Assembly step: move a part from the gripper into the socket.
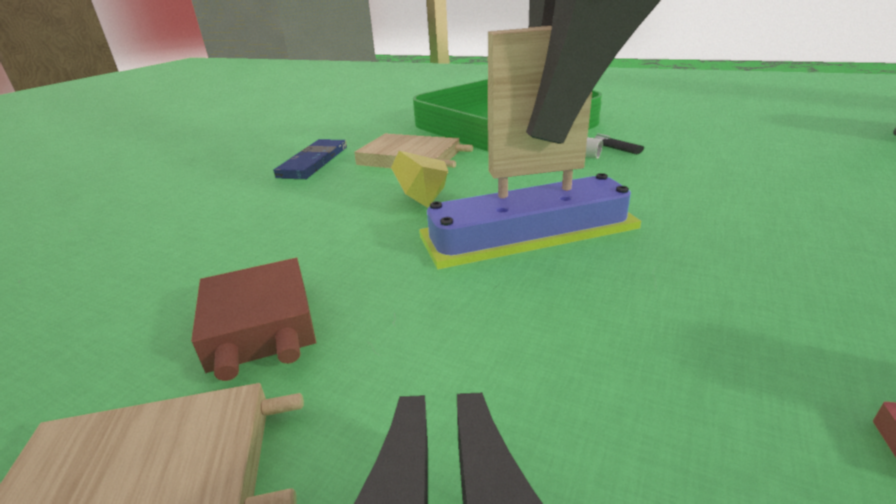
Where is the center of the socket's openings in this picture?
(534, 203)
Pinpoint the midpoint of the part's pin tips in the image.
(534, 193)
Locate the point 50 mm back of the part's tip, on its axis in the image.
(539, 95)
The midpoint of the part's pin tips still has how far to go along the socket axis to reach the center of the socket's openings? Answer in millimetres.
0 mm
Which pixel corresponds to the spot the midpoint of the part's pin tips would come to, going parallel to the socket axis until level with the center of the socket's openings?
(534, 193)
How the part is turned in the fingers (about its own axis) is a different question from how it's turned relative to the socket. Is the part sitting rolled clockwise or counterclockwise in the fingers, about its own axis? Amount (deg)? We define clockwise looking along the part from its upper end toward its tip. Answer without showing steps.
Clockwise, 2.8 degrees
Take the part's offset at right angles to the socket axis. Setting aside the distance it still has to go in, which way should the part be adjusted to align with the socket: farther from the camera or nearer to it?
Nearer
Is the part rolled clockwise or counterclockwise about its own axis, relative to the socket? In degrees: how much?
Clockwise, 6.8 degrees
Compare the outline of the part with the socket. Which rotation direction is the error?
Clockwise
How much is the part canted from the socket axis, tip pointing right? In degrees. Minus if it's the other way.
-0.3
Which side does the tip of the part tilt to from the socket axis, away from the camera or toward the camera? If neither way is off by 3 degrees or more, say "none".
none
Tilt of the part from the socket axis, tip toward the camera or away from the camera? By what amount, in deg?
Away, 0.7 degrees
